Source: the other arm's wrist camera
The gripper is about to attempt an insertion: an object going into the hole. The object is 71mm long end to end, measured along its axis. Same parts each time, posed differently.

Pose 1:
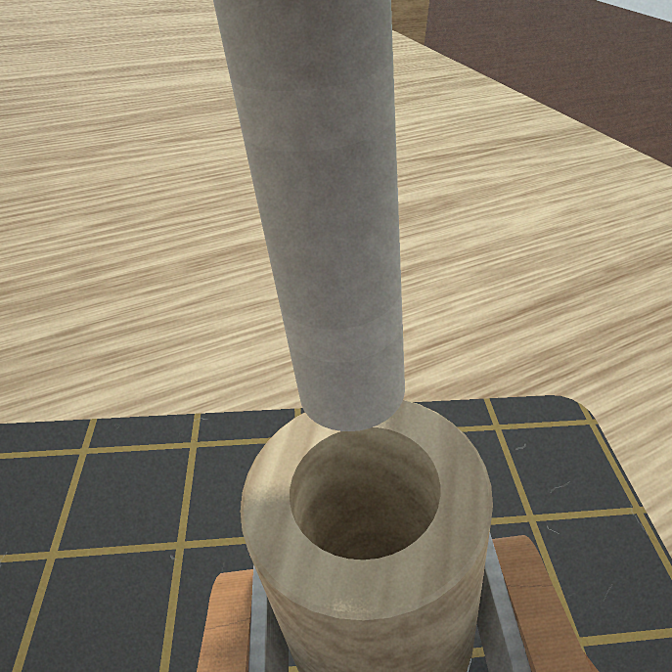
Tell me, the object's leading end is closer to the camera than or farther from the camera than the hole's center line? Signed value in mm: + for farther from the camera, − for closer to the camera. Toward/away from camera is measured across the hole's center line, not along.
0.0
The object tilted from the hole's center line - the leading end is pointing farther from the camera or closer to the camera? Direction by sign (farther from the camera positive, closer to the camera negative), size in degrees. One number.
0.0
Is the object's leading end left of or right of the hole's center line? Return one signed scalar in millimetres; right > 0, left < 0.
0.0
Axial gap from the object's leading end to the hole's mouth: 13.9 mm

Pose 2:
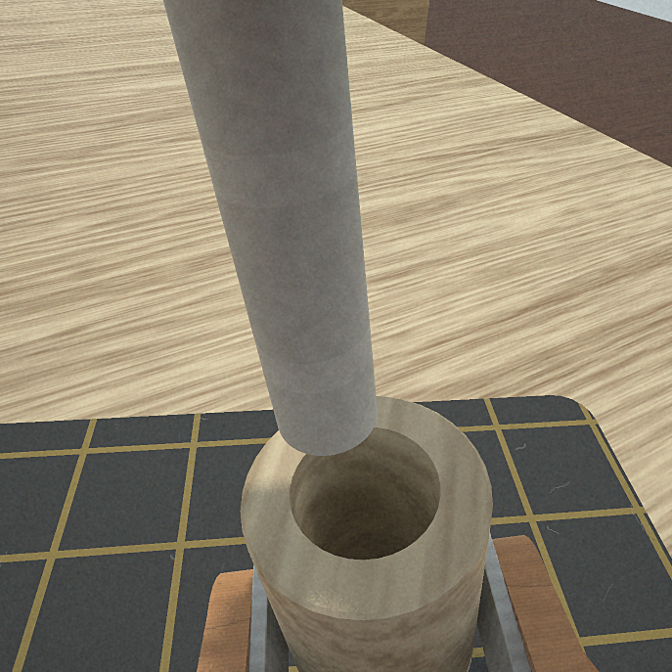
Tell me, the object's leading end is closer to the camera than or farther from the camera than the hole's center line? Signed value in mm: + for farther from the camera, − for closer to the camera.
0.5
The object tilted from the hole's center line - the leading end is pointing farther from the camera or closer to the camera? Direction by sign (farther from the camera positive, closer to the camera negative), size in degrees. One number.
0.0
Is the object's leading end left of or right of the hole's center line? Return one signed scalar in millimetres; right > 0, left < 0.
-2.4
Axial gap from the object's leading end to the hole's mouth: 10.9 mm

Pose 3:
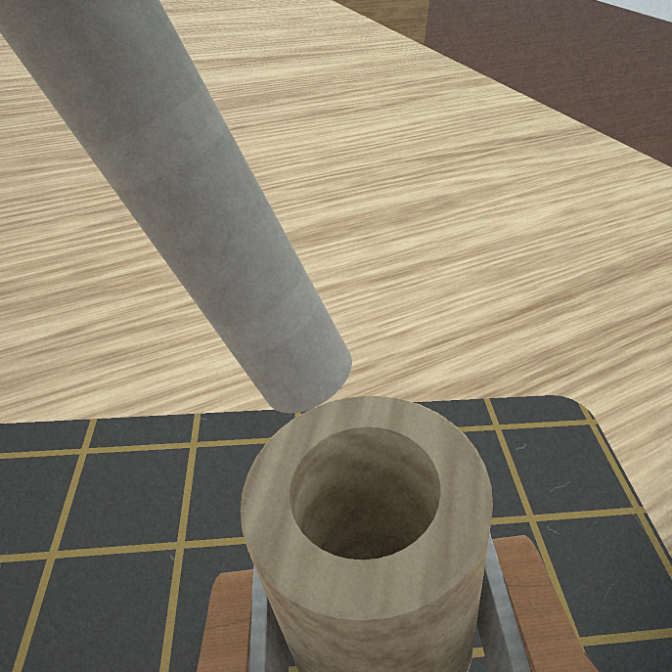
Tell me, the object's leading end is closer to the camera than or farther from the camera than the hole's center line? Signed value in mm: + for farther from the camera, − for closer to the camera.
4.6
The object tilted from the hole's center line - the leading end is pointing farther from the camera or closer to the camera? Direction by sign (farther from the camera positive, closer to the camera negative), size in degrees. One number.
-3.6
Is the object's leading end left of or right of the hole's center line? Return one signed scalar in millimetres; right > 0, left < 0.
-3.6
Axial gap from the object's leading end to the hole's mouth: 11.9 mm

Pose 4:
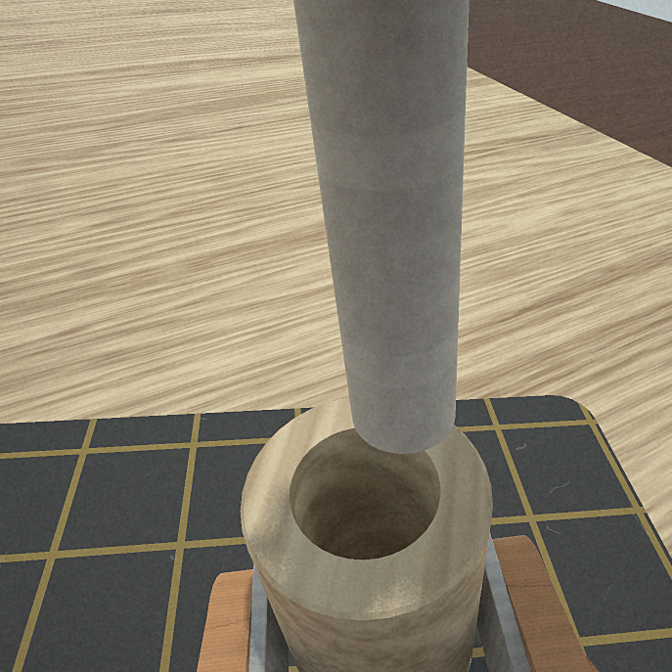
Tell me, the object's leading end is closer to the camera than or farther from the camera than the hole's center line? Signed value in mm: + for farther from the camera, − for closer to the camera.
-0.5
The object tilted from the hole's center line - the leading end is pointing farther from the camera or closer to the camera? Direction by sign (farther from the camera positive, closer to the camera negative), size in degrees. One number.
-1.4
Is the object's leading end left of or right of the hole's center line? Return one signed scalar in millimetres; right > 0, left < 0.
4.1
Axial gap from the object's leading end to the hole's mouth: 11.3 mm

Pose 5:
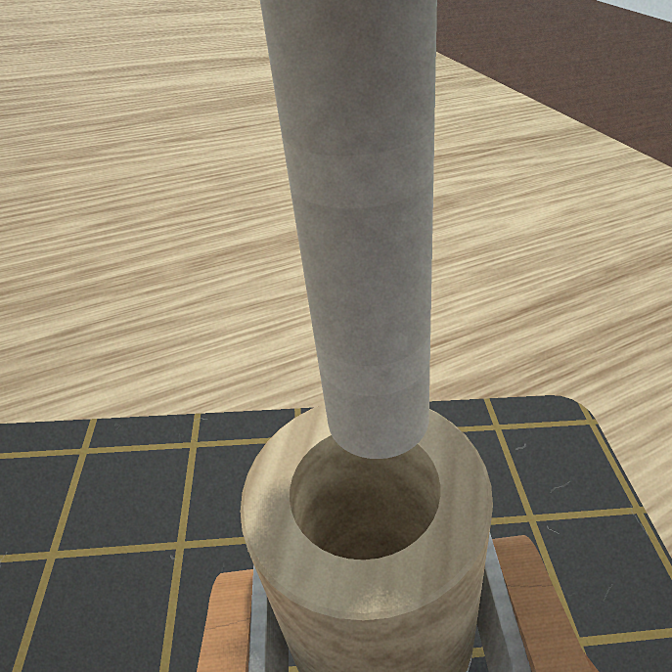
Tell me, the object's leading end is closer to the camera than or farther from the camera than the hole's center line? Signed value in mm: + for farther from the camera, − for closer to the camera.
-0.3
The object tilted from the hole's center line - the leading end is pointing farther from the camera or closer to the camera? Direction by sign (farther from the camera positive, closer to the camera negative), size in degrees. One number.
-0.3
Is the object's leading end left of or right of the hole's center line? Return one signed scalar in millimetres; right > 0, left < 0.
1.9
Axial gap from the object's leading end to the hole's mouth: 10.5 mm

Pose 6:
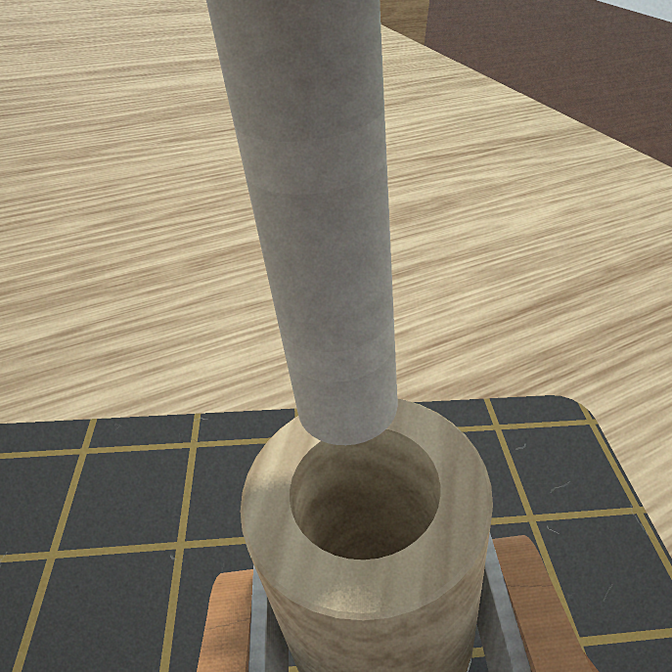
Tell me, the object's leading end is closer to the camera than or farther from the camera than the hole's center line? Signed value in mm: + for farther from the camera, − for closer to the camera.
0.9
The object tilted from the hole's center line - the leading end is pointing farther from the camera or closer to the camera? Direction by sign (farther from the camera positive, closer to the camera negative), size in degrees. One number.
0.1
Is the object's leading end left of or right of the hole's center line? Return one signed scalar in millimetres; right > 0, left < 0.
-0.5
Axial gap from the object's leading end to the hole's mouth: 11.2 mm

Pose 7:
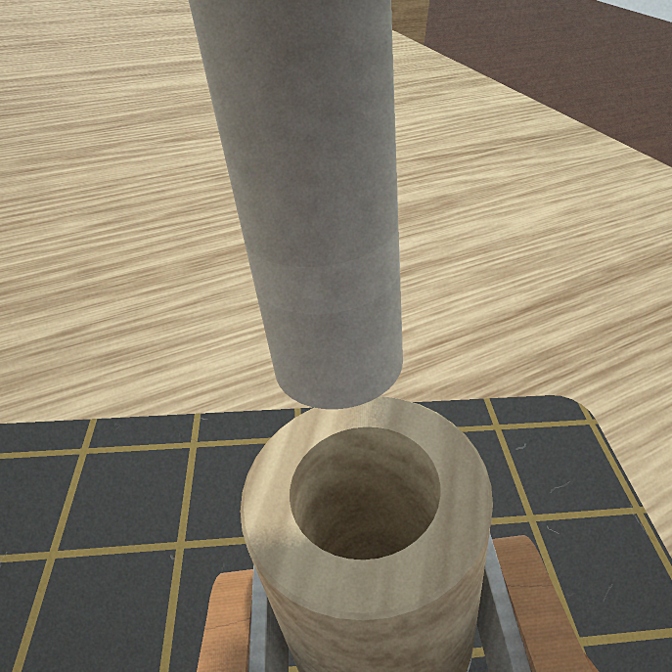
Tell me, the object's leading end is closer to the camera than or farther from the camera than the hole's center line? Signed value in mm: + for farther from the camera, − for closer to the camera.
-4.3
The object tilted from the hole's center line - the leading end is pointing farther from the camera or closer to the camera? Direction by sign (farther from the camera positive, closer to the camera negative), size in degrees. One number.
-1.9
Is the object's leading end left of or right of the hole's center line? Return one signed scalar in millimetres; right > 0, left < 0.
-0.7
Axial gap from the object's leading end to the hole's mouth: 21.4 mm

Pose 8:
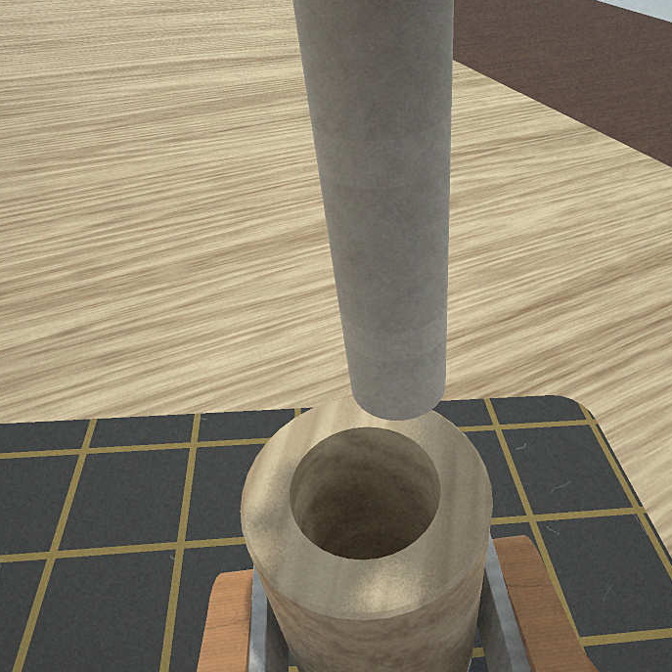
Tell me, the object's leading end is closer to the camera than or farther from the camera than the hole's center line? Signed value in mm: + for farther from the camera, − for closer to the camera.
4.0
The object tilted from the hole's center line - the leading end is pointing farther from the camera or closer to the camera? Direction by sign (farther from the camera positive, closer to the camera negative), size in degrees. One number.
1.9
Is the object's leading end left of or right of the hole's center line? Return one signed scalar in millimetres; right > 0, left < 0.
4.0
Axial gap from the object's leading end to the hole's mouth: 10.0 mm
